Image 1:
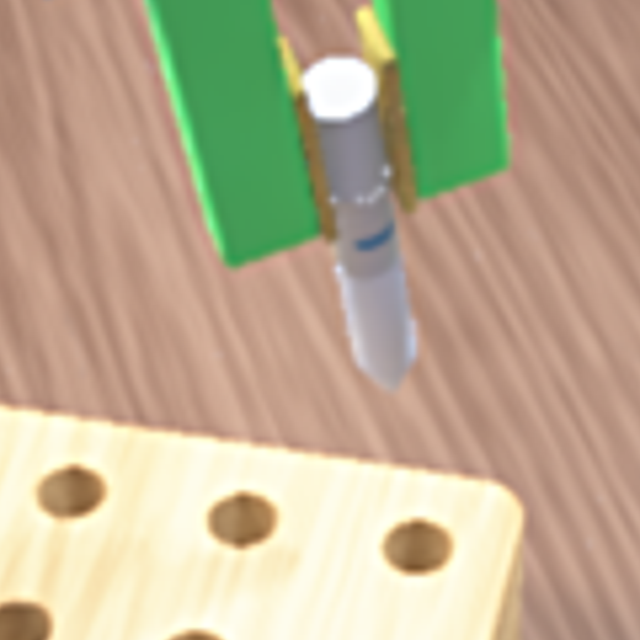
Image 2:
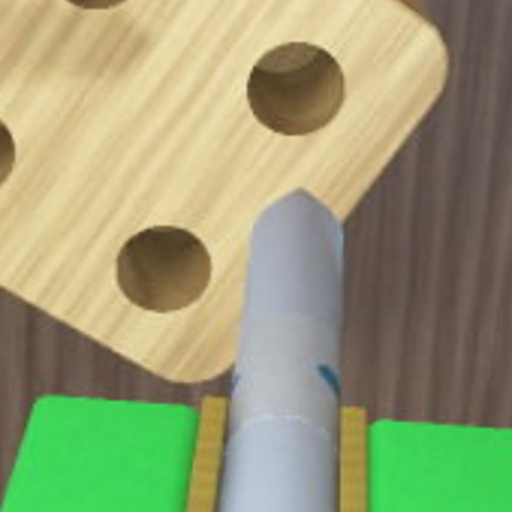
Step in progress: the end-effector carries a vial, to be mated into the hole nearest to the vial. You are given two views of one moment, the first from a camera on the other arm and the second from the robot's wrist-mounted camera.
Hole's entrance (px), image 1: [417, 547]
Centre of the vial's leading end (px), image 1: [392, 386]
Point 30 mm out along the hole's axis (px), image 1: [411, 411]
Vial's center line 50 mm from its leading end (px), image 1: [344, 129]
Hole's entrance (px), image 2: [296, 89]
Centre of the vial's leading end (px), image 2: [300, 197]
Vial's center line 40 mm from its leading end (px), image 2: [282, 444]
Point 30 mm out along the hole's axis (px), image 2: [320, 181]
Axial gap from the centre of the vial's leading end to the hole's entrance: 35.5 mm
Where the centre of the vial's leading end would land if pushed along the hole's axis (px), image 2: [274, 85]
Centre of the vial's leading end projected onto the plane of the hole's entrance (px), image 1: [400, 549]
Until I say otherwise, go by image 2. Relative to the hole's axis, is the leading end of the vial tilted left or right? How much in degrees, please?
Right, 8 degrees
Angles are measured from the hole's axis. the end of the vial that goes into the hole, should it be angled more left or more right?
left
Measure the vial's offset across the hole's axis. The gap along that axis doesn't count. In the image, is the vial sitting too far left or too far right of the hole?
Left
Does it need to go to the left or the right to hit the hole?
right
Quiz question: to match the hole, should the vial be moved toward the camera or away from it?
Away from it
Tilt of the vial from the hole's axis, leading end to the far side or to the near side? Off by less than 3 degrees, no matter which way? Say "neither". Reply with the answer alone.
Near side
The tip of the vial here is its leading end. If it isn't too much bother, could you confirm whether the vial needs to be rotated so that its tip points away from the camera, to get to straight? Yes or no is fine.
Yes
